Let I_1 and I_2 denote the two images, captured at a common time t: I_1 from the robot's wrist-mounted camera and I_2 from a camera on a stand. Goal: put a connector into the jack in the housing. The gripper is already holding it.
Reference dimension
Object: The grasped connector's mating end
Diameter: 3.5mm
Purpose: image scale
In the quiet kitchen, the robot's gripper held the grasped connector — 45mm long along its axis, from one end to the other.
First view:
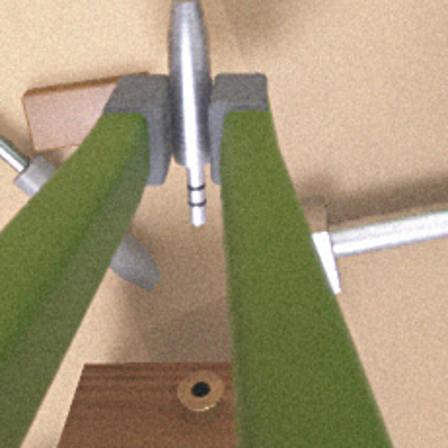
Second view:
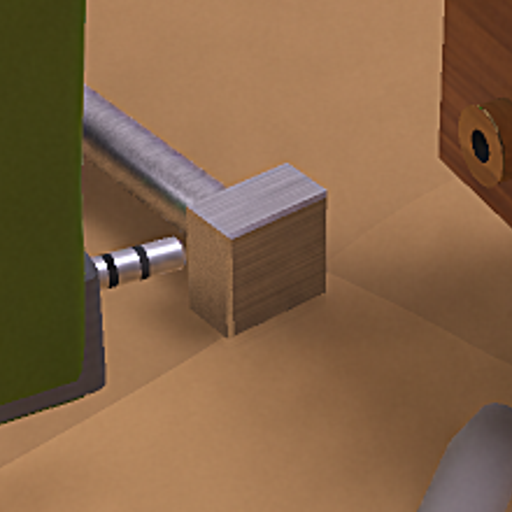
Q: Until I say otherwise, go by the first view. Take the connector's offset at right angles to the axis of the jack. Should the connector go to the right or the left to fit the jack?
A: It should go to the left.
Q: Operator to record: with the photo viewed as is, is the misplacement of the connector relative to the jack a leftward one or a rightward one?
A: Rightward
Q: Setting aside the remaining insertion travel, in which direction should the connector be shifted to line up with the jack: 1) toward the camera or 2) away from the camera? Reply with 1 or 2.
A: 1
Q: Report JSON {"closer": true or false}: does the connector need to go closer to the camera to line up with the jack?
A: {"closer": true}
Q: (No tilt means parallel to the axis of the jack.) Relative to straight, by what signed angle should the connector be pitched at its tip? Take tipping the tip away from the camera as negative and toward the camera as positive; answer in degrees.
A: +2.3°
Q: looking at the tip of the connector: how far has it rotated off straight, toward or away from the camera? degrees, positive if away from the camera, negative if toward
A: +2.3°
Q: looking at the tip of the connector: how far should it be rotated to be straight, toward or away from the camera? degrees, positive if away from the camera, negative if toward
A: -2.3°
